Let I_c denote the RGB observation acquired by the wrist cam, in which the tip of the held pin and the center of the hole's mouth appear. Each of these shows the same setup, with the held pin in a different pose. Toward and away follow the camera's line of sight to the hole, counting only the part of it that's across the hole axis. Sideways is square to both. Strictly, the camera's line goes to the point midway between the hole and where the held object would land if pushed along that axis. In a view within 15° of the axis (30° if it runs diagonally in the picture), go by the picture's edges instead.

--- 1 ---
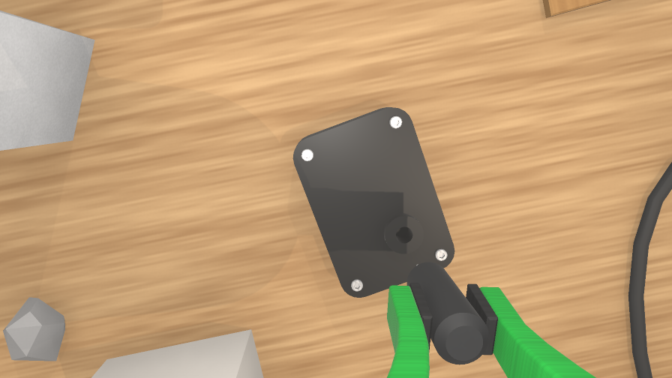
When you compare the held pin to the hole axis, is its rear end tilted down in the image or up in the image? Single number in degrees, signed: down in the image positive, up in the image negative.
0
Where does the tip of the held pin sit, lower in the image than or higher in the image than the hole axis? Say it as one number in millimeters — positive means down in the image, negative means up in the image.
4
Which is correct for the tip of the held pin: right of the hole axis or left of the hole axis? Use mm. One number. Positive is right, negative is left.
0

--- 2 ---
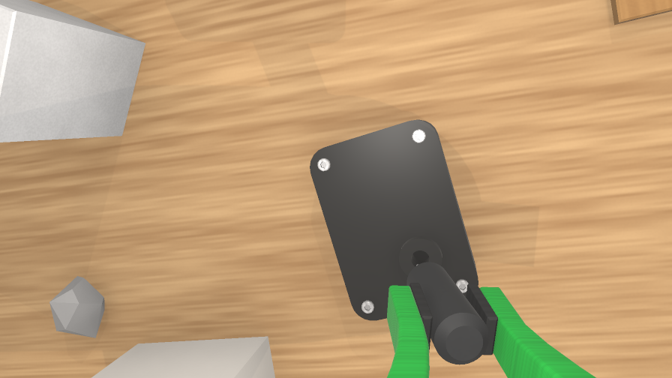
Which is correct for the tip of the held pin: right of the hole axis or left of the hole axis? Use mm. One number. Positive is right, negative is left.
0

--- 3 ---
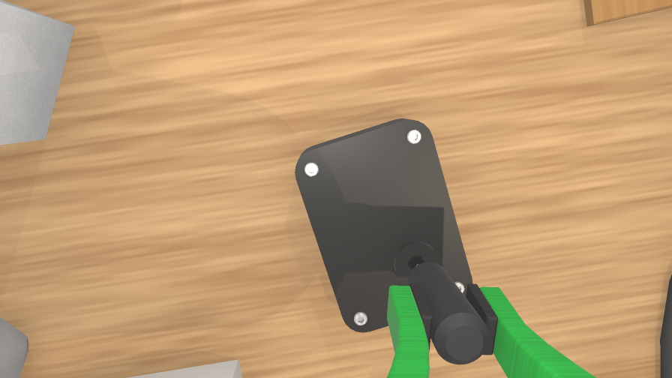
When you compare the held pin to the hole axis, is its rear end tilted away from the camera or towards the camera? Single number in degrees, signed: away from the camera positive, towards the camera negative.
0
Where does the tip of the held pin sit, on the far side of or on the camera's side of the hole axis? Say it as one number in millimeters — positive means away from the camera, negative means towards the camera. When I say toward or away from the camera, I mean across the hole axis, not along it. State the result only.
0
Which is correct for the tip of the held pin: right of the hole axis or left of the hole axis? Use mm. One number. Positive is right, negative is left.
0
